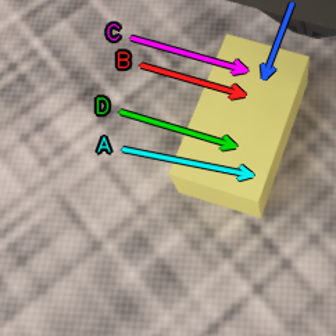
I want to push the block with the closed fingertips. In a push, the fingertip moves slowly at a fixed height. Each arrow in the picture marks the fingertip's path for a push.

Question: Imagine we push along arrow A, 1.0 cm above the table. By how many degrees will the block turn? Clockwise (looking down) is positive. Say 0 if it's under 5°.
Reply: -50
